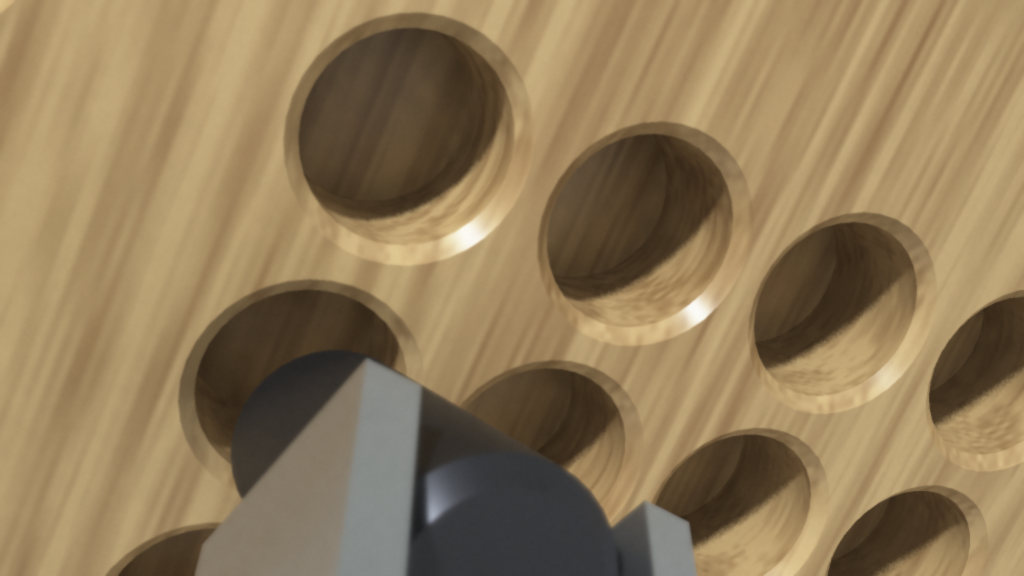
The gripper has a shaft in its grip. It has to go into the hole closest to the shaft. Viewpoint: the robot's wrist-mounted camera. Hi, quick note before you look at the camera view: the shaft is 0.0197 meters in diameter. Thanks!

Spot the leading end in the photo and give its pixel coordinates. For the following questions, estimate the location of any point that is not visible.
(326, 443)

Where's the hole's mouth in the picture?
(305, 395)

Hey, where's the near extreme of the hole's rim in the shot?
(272, 301)

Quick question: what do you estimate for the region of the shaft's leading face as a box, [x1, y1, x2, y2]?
[247, 366, 401, 519]

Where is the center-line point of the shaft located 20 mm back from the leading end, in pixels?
(385, 498)

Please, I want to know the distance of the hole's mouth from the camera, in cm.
12.3 cm

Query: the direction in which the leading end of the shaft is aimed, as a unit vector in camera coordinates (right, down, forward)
[-0.40, -0.12, 0.91]

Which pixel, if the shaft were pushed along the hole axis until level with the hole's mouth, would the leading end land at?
(318, 421)

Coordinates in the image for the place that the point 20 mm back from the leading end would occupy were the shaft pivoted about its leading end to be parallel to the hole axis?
(362, 547)

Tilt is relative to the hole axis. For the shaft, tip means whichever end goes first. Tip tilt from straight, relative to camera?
9.8° away from the camera.

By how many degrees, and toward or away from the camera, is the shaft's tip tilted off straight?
9.8 degrees, away from the camera.

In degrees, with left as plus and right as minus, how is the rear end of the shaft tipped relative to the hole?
-9.0°

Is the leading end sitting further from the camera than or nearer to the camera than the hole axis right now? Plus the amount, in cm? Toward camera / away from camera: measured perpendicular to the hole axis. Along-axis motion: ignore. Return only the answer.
0.33 cm further
